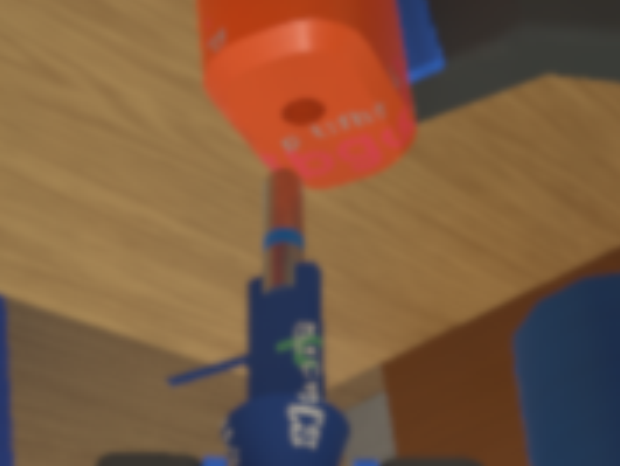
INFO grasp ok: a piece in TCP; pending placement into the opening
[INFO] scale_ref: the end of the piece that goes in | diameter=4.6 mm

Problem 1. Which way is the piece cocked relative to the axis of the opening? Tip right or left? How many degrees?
Right, 4°

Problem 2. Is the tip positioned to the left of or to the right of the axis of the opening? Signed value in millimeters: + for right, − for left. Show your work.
Tip at [283, 180], opening at [303, 112]
Gap along the axis ≈ 9.4 mm
Pushed straight in, it lands at [275, 110]
Its miss has a component of 27.8 px left
Scale that way ≈ 8.63 px/mm
Offset = 27.8 / 8.63 = 3.2 mm
So: -3.2

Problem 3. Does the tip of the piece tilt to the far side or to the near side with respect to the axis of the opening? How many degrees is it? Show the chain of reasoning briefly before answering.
If it were straight, the piece would be seen about 57° from end-on
It's seen about 43° from end-on
Its back end leans 57 - 43 = 14° to the near side, so its tip points to the far side
So: Far side, 14°

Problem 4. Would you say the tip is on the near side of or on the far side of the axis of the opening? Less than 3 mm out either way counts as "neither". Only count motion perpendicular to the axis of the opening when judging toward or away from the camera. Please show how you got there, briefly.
Tip at [283, 180], opening at [303, 112]
Gap along the axis ≈ 9.4 mm
Pushed straight in, it lands at [275, 110]
Its miss has a component of 4.8 px to the near side
Scale that way ≈ 5.25 px/mm
Offset = 4.8 / 5.25 = 0.9 mm
So: neither
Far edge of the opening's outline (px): [304, 125]
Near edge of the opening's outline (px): [301, 98]
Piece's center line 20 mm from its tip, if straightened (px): [301, 339]
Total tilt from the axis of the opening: 15°
